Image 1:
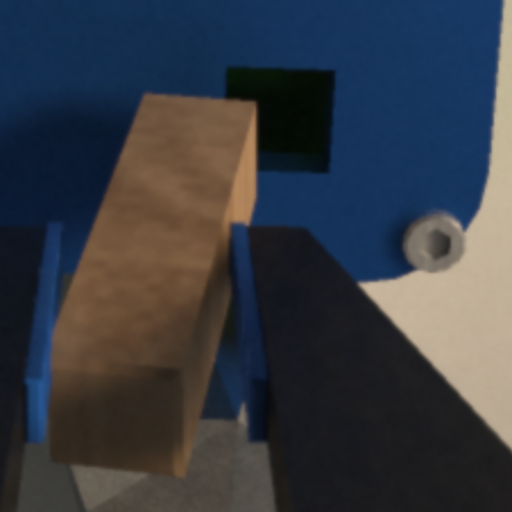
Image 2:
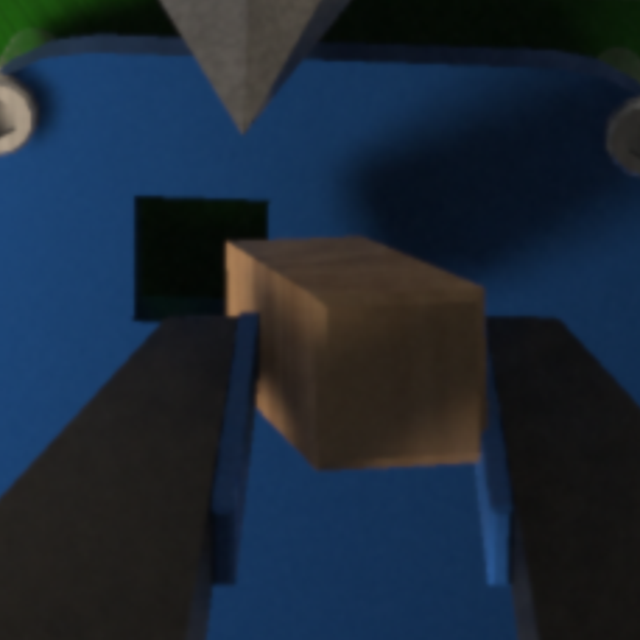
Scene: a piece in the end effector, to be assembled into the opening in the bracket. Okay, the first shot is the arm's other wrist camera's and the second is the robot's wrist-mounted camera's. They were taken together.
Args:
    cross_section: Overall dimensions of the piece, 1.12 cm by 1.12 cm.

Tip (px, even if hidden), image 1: (201, 142)
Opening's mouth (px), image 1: (278, 120)
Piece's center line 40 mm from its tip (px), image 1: (121, 395)
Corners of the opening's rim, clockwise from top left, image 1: (226, 66), (336, 69), (329, 173), (221, 170)
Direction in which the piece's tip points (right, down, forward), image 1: [0.19, -0.47, 0.86]
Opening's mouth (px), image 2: (200, 261)
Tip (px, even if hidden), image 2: (294, 305)
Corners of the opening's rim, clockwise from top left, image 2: (134, 195), (269, 199), (265, 326), (133, 321)
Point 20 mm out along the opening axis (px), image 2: (183, 345)
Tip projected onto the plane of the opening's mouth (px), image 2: (297, 268)
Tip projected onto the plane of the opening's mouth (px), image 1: (199, 114)

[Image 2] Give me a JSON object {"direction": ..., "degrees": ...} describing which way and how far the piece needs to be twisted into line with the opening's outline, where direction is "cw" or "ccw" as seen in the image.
{"direction": "cw", "degrees": 2}

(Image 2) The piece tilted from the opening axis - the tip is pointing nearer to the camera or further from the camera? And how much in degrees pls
Further, 15 degrees

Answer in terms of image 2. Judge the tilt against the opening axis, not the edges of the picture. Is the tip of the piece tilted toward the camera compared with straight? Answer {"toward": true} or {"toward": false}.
{"toward": false}

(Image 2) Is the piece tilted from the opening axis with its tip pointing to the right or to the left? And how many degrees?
Left, 9 degrees

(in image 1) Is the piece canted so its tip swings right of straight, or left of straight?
Right

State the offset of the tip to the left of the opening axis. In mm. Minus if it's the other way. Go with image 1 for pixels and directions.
+8

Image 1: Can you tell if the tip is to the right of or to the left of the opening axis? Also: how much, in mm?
Left, 8 mm

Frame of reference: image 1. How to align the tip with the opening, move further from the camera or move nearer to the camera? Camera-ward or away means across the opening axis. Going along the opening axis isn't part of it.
Further

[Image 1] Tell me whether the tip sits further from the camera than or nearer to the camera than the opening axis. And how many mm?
Nearer, 2 mm
